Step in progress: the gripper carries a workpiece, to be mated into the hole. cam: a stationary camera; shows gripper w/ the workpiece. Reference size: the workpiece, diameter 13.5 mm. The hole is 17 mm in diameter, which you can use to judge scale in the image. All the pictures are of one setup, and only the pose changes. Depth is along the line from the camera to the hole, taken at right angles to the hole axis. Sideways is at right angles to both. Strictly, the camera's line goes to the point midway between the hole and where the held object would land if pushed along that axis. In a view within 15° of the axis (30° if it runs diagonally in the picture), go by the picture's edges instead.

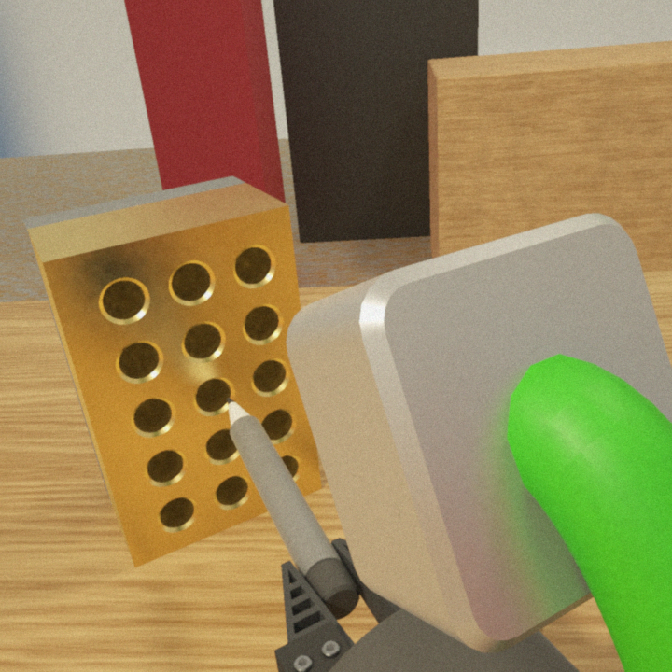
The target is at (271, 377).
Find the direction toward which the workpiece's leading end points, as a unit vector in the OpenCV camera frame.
[-0.39, -0.39, 0.83]
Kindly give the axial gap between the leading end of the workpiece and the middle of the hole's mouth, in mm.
4.8

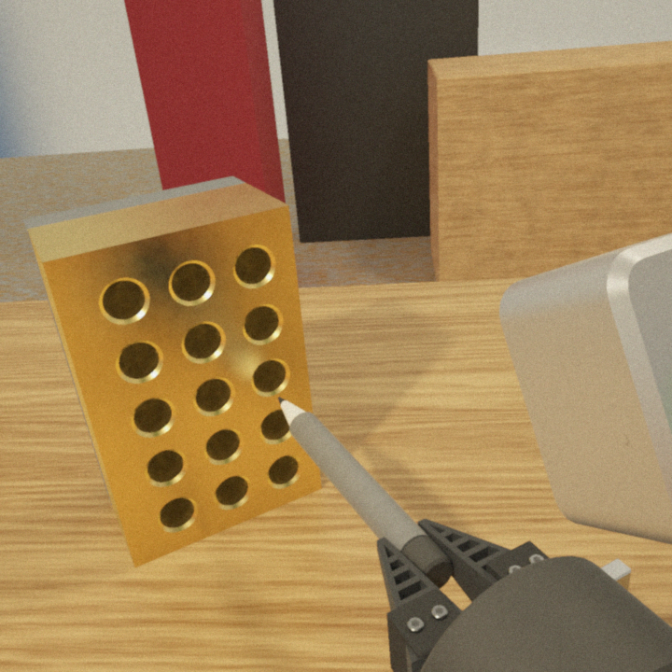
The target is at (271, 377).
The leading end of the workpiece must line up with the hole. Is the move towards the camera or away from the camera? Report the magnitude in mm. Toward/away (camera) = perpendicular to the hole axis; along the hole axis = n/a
7.9 mm towards
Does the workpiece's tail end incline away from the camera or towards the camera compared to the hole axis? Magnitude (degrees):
1° towards
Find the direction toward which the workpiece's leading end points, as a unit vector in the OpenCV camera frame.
[-0.46, -0.37, 0.81]
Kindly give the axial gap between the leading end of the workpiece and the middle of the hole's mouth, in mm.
5.7

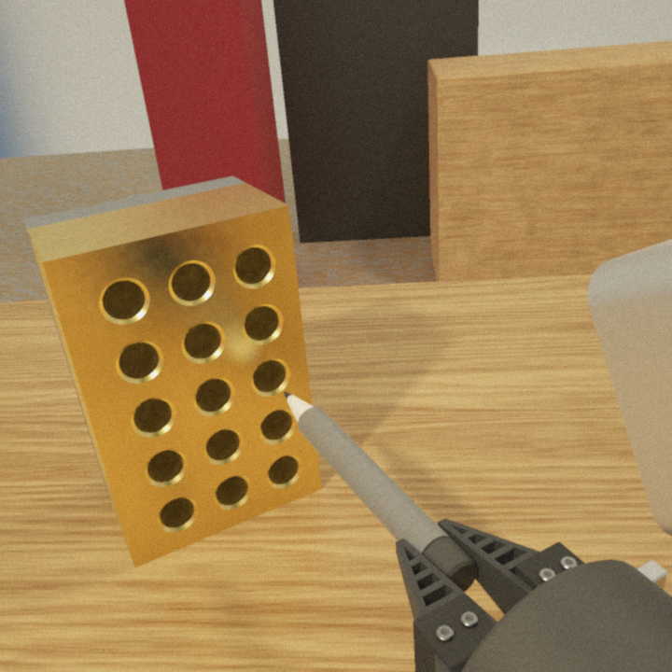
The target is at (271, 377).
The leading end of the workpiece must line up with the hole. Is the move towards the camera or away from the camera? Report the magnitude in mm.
0.0 mm
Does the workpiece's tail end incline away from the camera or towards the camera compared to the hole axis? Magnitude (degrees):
0°
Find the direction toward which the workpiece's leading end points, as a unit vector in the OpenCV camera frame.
[-0.48, -0.37, 0.79]
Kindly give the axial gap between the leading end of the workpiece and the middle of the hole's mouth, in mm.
15.8

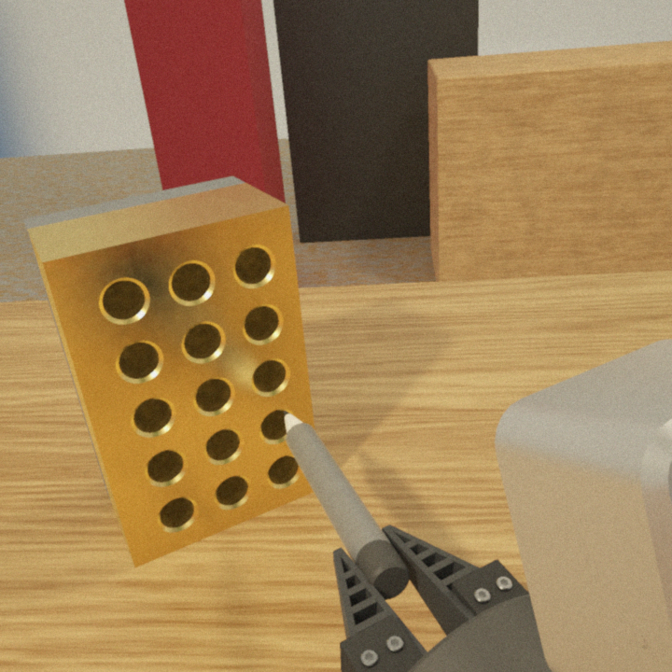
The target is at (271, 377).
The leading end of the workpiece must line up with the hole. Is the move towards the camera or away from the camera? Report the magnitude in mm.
14.1 mm towards
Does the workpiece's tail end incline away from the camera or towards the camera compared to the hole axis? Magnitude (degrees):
11° towards
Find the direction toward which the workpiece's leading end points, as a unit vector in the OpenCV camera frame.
[-0.32, -0.30, 0.90]
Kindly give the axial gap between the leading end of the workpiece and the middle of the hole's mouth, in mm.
8.9

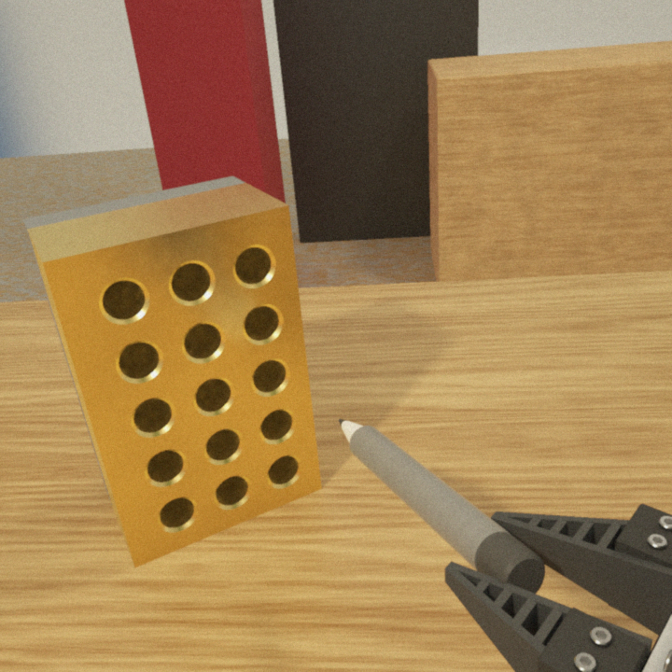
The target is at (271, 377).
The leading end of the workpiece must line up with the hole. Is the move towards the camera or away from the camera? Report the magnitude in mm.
7.3 mm towards
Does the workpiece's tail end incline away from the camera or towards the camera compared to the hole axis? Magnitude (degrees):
14° towards
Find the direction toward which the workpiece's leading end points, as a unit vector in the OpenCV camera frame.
[-0.36, -0.20, 0.91]
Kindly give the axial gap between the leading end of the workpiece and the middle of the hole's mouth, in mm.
47.5

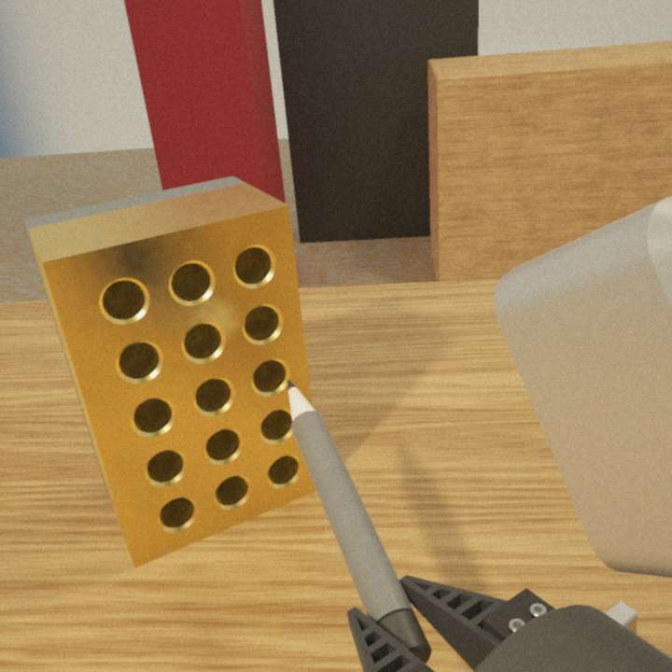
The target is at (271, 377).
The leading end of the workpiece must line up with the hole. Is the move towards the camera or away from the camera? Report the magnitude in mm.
13.5 mm away
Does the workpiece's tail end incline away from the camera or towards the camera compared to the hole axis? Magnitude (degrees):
4° away
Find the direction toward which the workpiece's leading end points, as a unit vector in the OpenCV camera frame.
[-0.32, -0.57, 0.76]
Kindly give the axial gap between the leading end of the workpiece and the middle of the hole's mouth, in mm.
29.5

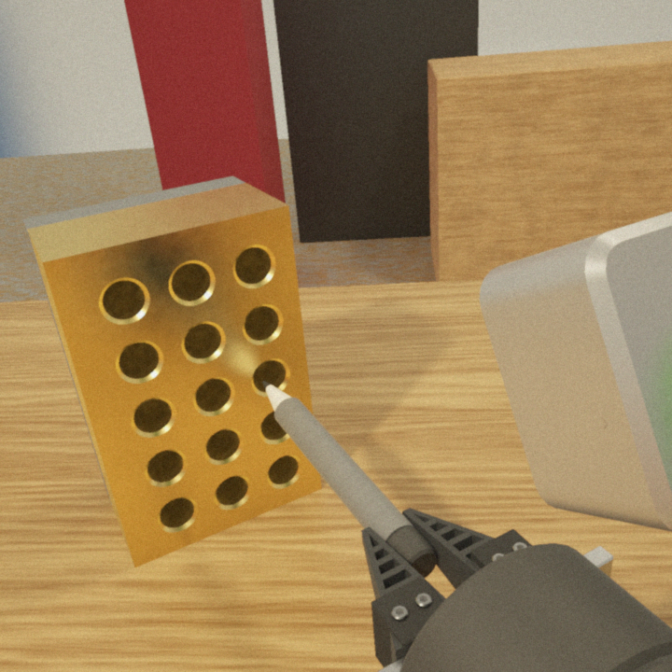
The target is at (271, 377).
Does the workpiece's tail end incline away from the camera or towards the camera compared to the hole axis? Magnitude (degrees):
2° away
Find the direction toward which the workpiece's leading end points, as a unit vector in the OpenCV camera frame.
[-0.48, -0.41, 0.78]
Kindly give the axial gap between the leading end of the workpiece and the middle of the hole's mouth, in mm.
1.5

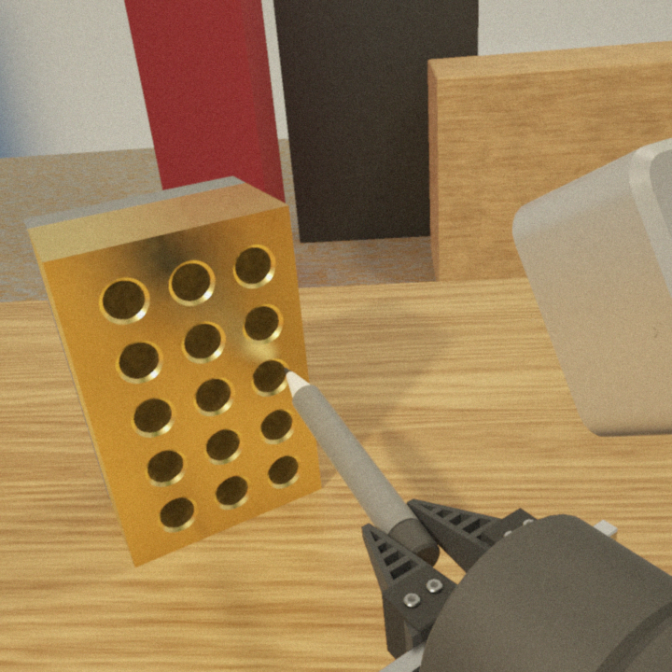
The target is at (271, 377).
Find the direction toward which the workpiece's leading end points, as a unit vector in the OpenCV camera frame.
[-0.40, -0.44, 0.80]
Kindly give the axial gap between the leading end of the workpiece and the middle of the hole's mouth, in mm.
2.4
